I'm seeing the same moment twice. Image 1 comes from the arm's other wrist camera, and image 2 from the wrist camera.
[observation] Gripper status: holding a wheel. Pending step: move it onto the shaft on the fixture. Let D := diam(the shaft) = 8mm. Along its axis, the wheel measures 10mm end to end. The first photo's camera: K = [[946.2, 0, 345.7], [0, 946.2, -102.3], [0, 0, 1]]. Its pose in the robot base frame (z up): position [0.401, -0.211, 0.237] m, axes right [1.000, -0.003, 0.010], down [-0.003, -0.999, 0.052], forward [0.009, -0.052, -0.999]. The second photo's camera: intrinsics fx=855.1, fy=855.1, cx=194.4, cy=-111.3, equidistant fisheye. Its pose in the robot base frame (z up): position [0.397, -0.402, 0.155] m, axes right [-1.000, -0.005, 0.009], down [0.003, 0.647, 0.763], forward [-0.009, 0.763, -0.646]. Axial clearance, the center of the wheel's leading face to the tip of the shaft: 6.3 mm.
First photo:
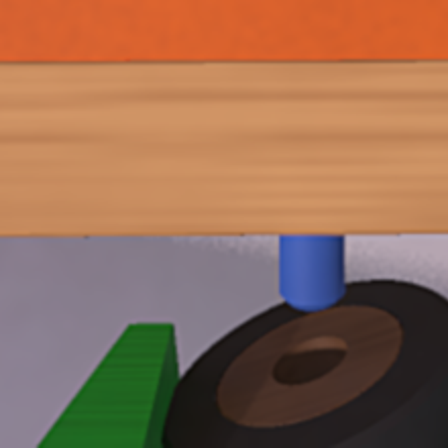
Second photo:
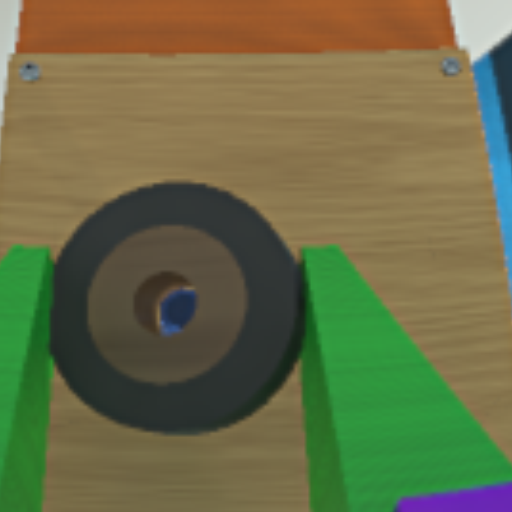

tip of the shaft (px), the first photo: [312, 299]
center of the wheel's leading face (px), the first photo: [309, 360]
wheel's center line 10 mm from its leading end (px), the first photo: [335, 438]
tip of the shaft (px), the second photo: [184, 311]
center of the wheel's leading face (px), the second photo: [186, 316]
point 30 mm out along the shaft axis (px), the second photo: [183, 262]
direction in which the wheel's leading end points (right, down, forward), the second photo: [0.29, 0.62, 0.73]
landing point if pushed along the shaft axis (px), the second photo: [186, 324]
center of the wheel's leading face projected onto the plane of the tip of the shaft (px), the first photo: [309, 307]
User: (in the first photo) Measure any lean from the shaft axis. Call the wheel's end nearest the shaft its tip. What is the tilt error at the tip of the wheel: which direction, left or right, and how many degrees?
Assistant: Left, 17.2°
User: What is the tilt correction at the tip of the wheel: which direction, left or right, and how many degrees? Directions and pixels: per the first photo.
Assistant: Right, 17.2°
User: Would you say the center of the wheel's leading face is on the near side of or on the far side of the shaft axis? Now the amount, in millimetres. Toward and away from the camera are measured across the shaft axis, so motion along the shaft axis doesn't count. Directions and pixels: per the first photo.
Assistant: near side, 2 mm
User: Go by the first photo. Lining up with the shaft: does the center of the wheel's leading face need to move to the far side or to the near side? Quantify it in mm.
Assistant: far side, 2 mm
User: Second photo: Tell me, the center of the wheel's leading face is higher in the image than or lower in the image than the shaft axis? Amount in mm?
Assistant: lower, 2 mm
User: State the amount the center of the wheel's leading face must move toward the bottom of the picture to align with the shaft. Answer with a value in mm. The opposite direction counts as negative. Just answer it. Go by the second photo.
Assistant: -2
